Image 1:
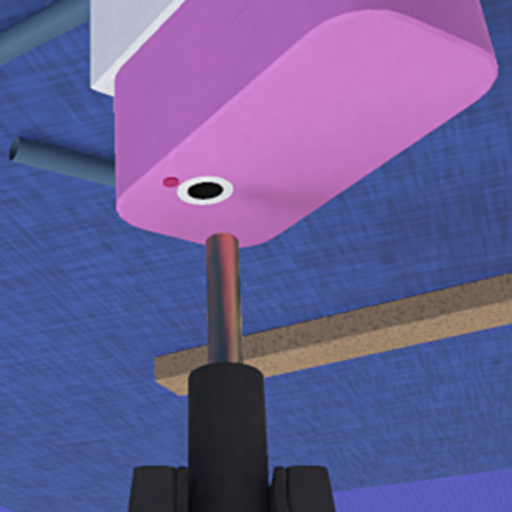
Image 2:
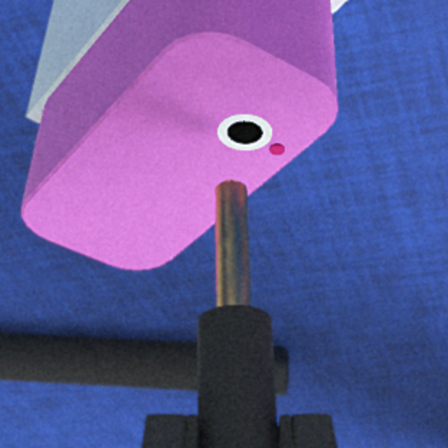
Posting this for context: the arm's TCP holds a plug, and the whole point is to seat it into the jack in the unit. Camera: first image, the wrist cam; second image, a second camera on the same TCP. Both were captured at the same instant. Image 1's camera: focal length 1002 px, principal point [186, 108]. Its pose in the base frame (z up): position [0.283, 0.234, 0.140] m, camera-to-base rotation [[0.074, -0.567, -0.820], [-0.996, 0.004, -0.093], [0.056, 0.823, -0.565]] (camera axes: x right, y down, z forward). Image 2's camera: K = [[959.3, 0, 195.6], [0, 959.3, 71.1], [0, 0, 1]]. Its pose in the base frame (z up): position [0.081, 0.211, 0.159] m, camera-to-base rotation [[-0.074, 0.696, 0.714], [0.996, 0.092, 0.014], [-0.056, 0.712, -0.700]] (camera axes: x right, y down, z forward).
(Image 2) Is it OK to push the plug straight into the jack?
No. Swing the plug's back end 3.1 degrees to the left and 5.1 degrees toward the viewer, pivoting on its tip. Shift the plug 1.5 mm to the right and 1.5 mm toward the viewer. Then guide it straight in.
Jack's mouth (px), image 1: [205, 190]
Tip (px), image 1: [222, 237]
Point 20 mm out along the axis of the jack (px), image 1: [216, 342]
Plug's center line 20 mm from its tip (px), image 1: [226, 396]
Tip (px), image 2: [231, 185]
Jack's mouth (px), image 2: [244, 132]
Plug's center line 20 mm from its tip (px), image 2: [235, 338]
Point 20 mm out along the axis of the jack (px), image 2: [241, 265]
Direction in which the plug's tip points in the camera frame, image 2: [0.00, -0.77, 0.64]
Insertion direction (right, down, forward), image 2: [0.06, -0.71, 0.70]
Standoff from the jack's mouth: 7.5 mm
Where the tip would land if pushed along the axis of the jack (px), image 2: [232, 139]
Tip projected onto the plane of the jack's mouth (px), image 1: [217, 184]
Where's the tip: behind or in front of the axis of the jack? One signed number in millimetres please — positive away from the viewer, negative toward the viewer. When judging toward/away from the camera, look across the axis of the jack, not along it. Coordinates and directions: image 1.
-1.4
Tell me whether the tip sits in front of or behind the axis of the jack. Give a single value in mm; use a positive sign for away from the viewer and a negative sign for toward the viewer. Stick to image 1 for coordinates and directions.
-1.4
